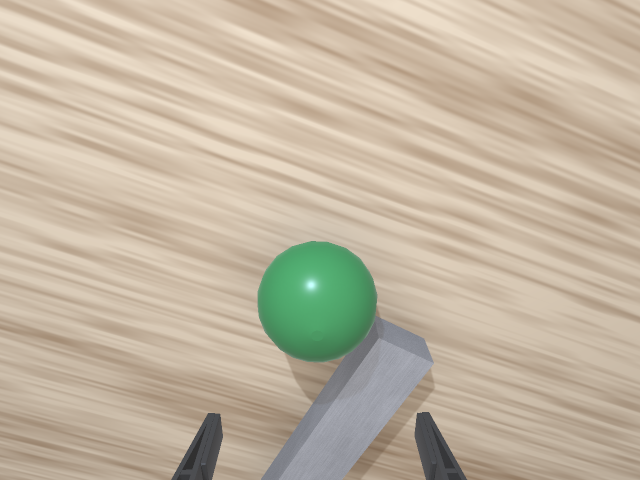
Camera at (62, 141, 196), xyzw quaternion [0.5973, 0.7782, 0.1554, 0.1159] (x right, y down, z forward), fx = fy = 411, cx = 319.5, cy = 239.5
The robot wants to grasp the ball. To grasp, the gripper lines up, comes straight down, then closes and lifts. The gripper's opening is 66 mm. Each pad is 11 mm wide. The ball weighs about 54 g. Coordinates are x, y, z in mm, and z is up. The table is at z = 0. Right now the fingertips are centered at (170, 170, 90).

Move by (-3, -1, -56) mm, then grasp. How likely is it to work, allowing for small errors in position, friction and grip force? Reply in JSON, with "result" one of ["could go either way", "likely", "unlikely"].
{"result": "likely"}
